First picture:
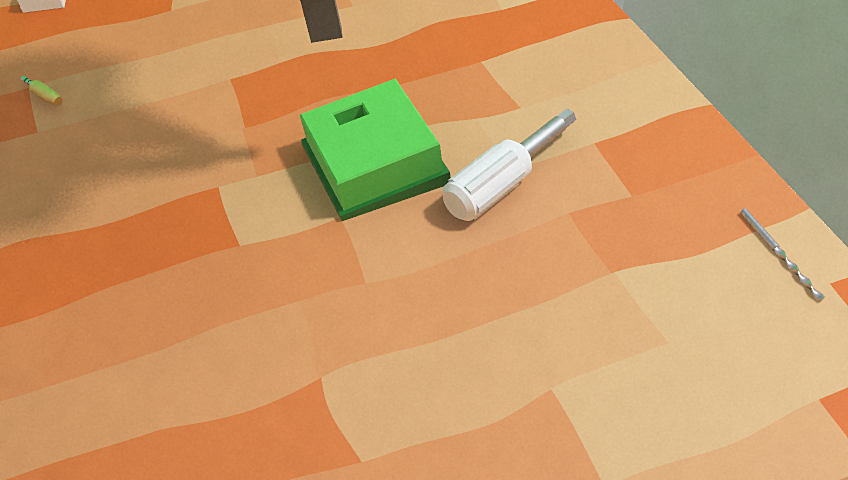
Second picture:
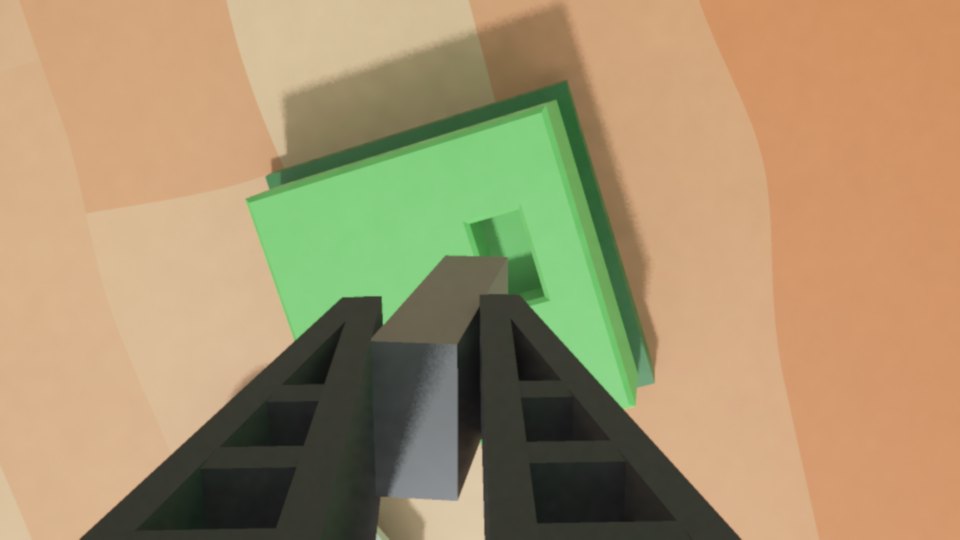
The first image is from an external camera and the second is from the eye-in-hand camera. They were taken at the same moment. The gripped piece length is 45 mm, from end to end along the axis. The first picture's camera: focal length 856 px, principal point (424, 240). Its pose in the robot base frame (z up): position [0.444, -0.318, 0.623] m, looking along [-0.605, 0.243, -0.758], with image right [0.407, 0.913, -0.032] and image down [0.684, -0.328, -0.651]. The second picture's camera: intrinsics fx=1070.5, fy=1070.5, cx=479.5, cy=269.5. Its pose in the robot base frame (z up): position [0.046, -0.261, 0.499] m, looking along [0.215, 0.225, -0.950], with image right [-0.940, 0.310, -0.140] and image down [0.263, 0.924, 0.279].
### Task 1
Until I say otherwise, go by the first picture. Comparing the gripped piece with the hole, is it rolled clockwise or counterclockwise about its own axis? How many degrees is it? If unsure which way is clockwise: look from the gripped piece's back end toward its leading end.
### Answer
Clockwise, 18°
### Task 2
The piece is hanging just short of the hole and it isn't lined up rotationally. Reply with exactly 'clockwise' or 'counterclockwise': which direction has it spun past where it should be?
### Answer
clockwise
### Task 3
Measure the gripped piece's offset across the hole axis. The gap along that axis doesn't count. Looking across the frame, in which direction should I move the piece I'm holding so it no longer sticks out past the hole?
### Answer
To the right.
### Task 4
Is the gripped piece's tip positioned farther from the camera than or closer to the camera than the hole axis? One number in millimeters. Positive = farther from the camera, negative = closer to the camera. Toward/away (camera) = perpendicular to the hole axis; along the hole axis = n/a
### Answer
3.5
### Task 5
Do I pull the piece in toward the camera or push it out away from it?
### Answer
Pull it in toward the camera, 3.5 mm.
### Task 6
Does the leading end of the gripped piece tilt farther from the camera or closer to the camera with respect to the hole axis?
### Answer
Closer
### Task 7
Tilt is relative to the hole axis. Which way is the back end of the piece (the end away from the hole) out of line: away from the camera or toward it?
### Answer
Away from the camera
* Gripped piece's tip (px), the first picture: (326, 35)
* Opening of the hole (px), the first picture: (350, 113)
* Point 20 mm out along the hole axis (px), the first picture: (344, 86)
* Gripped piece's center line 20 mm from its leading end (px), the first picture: (318, 2)
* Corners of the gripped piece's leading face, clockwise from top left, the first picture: (310, 32), (341, 27), (342, 37), (311, 42)
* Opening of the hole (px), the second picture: (506, 261)
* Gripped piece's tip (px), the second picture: (476, 313)
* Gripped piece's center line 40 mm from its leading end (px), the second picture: (423, 404)
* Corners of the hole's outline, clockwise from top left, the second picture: (468, 224), (517, 210), (544, 297), (495, 310)
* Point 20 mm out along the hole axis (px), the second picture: (490, 283)
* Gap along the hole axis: 53.1 mm
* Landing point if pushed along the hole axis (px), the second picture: (523, 245)
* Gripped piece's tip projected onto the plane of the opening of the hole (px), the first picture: (344, 110)
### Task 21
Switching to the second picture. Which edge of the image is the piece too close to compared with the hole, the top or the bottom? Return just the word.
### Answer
top
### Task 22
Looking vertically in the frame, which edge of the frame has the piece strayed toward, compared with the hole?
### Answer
The top edge
